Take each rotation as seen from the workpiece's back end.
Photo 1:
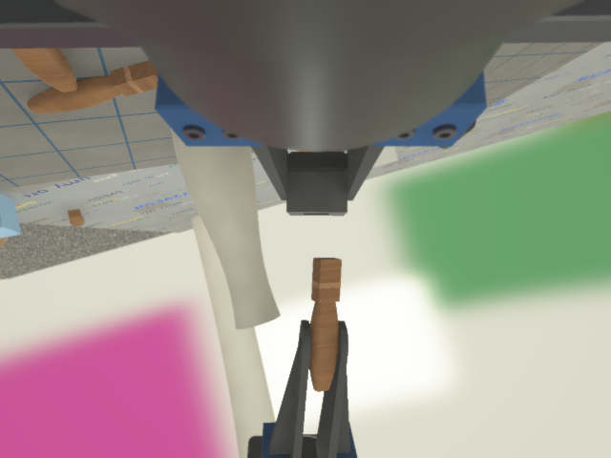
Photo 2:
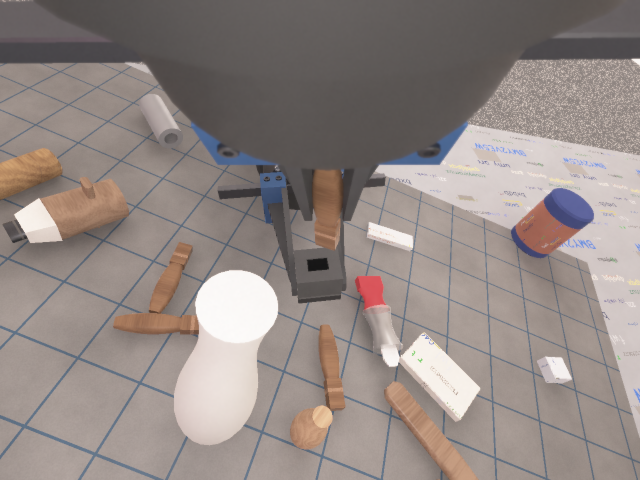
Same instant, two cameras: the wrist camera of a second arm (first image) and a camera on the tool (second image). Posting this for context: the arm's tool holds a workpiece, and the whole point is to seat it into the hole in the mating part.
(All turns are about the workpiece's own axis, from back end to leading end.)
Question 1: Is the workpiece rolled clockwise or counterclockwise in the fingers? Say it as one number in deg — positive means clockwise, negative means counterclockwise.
+20.8
